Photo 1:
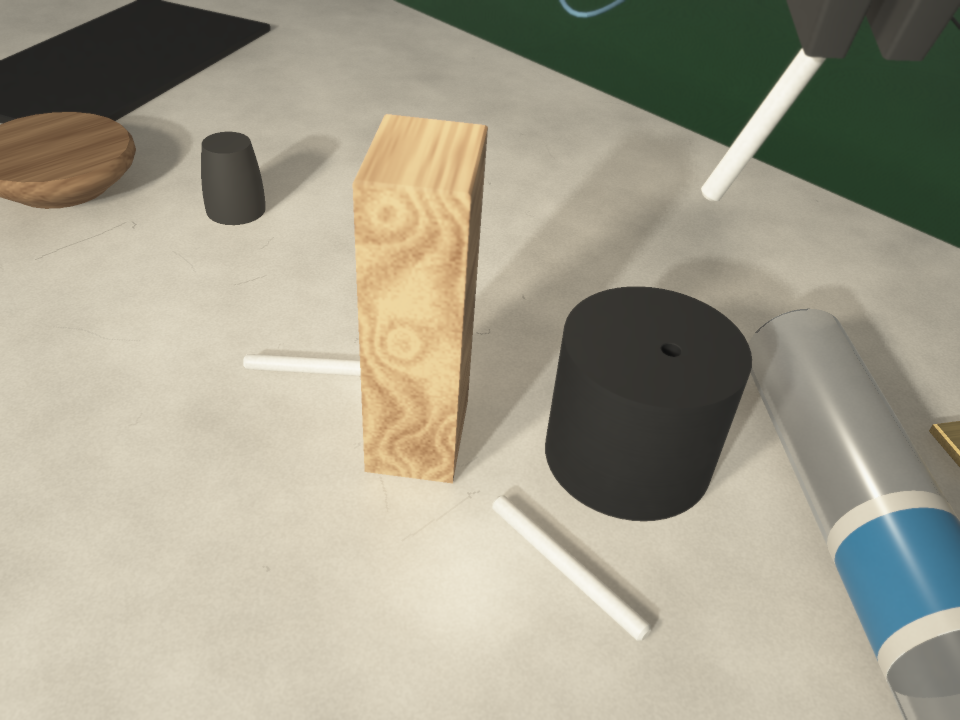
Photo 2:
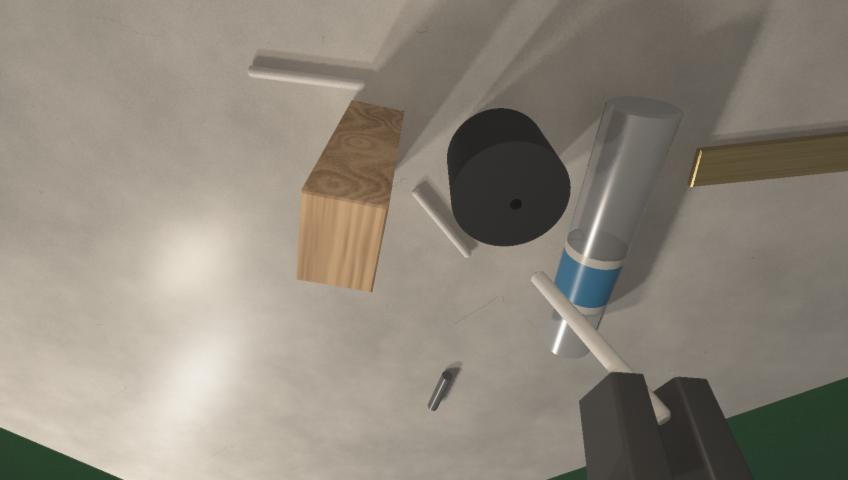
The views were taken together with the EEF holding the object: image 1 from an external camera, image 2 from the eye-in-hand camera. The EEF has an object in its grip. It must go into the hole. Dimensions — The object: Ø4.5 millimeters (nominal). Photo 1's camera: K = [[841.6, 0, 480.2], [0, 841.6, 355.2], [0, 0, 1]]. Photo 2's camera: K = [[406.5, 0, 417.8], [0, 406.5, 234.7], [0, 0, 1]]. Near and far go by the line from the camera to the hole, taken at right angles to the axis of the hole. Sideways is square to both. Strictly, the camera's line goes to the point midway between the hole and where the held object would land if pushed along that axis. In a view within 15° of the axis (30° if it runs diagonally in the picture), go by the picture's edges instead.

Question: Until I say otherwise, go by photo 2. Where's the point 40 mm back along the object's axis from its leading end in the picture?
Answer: (635, 387)
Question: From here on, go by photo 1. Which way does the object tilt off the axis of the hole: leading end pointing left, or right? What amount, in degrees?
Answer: Left, 20°
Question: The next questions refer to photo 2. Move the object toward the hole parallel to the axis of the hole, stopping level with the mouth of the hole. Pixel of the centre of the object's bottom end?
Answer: (512, 206)
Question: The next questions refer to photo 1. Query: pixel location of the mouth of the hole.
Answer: (671, 349)
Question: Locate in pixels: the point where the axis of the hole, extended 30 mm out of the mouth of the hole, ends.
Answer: (700, 243)
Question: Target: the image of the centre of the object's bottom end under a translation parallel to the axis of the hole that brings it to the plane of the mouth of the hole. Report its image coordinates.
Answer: (666, 351)
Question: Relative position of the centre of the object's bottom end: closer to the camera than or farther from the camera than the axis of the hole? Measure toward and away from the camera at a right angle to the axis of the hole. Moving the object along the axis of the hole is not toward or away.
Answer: Closer
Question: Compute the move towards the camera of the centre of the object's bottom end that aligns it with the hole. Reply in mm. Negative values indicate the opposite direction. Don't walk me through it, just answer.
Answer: -1.3
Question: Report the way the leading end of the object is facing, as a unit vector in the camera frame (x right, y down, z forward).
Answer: [-0.42, 0.68, 0.61]
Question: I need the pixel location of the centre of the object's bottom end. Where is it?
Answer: (708, 196)
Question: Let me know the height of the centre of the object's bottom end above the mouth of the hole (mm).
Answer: 41.9 mm
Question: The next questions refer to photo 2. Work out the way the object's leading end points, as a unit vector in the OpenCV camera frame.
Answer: [-0.34, -0.56, 0.76]
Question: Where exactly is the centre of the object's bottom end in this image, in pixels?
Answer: (536, 275)
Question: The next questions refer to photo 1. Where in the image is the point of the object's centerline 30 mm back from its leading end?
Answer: (803, 67)
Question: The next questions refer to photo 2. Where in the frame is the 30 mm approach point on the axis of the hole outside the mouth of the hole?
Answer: (533, 250)
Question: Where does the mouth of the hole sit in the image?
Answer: (516, 204)
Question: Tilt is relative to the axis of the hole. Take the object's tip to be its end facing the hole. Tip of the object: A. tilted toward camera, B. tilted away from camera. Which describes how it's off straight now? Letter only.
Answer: A
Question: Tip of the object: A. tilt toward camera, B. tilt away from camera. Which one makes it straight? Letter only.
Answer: B
